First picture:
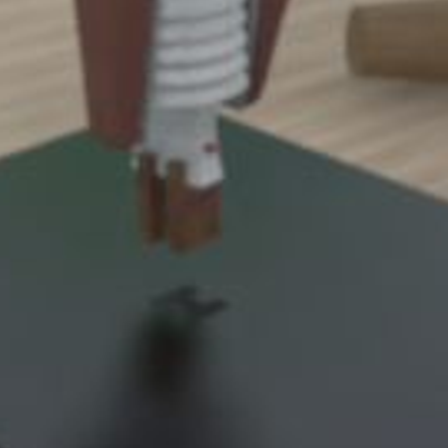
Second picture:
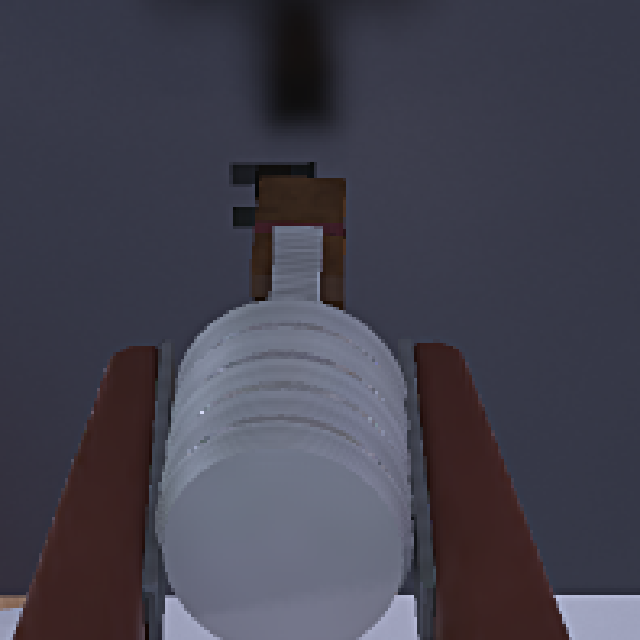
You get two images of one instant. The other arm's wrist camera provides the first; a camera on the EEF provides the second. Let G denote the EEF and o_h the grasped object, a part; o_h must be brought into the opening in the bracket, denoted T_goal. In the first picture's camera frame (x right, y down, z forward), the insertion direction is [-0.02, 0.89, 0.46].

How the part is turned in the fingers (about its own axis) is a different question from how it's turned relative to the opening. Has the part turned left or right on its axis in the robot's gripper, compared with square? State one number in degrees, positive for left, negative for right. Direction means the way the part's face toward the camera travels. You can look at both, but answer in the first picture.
0
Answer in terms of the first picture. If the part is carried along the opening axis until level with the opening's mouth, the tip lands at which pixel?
(176, 284)
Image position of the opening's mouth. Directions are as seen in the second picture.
(273, 195)
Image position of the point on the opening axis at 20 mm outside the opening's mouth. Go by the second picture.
(271, 371)
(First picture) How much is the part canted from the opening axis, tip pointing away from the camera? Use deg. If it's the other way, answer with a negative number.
-2
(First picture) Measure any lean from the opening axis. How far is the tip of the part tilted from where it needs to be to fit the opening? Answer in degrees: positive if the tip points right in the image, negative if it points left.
+6°
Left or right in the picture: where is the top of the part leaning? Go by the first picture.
Left
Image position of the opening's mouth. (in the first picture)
(189, 303)
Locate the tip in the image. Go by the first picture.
(179, 238)
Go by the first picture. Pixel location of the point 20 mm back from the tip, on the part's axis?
(173, 99)
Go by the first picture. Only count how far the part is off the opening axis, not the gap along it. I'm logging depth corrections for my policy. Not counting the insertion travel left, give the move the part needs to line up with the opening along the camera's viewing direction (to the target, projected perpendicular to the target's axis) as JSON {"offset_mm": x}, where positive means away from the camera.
{"offset_mm": -5.3}
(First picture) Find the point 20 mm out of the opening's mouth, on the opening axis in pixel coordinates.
(200, 168)
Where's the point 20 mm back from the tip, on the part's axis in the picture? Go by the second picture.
(292, 381)
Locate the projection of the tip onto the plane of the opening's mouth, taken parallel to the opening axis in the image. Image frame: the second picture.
(302, 155)
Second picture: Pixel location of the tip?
(302, 211)
